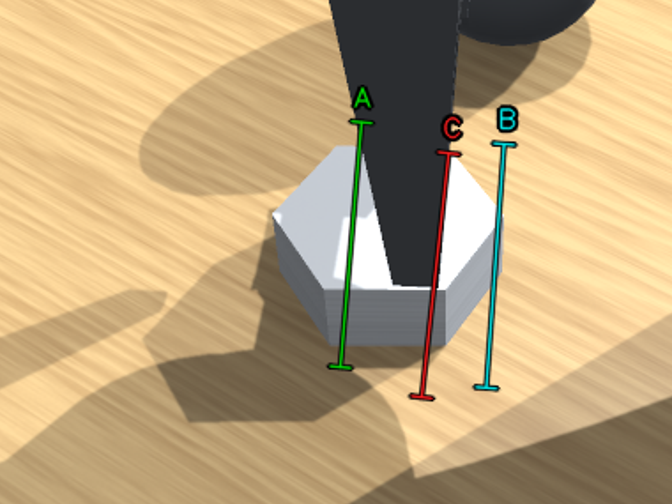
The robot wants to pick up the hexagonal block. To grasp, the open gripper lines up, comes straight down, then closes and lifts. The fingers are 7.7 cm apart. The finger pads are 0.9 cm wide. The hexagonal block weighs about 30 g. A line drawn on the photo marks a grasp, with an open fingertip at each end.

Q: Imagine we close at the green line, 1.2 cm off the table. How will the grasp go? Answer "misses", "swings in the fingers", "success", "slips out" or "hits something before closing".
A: success
